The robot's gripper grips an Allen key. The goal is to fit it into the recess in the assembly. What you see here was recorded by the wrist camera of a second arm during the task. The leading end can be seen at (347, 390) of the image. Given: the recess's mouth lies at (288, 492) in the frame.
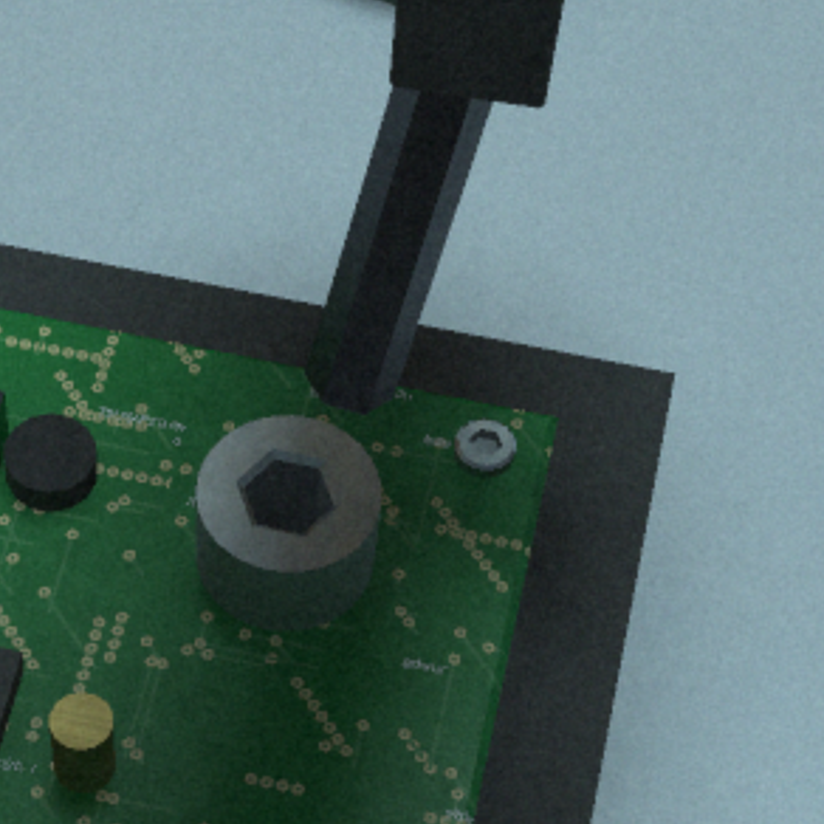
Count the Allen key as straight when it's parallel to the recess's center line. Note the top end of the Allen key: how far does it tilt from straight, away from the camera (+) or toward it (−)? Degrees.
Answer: 20°

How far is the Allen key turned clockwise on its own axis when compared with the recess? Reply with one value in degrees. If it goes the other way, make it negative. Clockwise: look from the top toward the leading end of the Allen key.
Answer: -2

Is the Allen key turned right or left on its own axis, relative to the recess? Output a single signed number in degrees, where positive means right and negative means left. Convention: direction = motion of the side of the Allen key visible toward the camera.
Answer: 2

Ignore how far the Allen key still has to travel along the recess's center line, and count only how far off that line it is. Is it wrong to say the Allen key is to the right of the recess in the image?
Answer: No

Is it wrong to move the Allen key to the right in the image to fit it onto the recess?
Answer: Yes

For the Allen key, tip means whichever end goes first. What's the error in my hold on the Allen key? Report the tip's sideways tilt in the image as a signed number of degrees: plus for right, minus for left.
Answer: -11°

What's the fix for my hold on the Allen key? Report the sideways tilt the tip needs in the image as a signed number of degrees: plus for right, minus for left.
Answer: 11°

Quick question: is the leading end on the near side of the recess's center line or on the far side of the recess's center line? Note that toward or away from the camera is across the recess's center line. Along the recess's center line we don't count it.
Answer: far side

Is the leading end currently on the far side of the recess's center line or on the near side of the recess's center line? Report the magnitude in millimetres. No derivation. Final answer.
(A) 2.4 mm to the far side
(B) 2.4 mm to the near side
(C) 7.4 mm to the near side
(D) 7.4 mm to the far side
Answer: A

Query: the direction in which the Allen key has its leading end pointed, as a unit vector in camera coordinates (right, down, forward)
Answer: [-0.20, 0.72, 0.67]

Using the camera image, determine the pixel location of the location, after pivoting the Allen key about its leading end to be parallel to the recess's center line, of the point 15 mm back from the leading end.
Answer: (358, 268)

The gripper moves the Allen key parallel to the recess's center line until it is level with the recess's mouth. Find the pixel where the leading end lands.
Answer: (339, 470)
